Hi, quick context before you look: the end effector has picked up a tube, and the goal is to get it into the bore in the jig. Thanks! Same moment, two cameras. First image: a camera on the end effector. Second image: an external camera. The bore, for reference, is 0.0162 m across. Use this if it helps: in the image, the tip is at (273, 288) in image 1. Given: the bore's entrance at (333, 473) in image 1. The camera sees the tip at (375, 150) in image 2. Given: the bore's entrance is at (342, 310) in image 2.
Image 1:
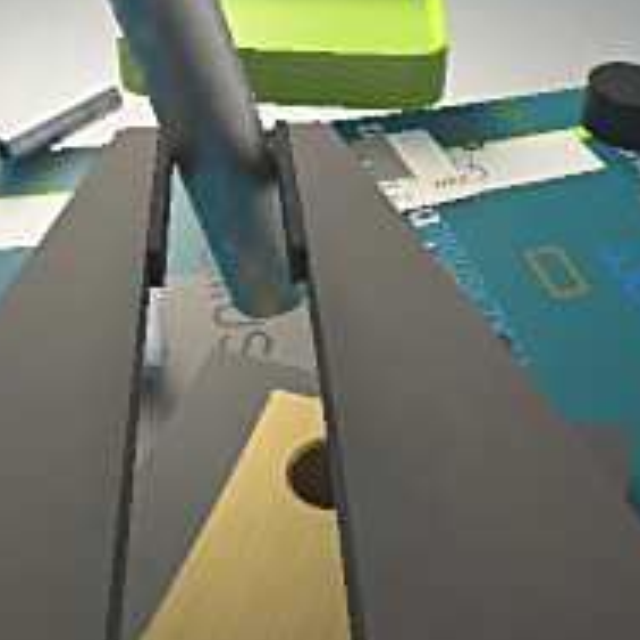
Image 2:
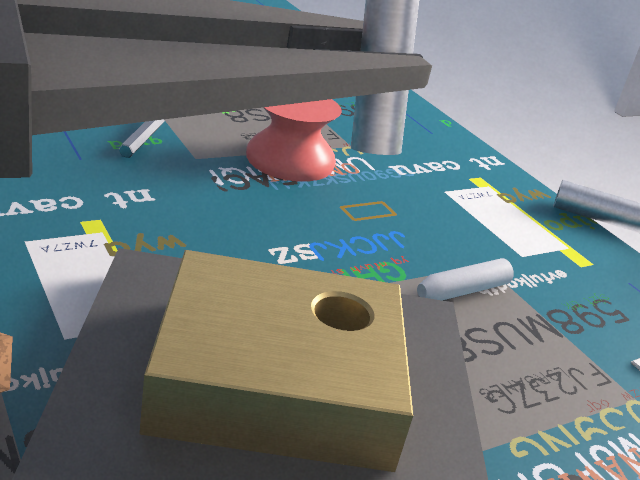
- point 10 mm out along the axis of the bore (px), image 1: (337, 442)
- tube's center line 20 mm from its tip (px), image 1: (235, 188)
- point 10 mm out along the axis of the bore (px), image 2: (349, 281)
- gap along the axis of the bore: 44.6 mm
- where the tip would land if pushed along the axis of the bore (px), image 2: (344, 284)
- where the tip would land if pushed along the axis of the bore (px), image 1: (269, 454)

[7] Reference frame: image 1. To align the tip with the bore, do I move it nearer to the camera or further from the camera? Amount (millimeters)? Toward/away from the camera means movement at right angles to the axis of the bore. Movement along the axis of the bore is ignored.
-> 3.7 mm nearer

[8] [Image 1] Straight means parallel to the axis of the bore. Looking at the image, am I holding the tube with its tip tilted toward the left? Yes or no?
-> No

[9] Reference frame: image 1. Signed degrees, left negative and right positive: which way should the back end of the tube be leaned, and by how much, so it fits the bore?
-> +16°
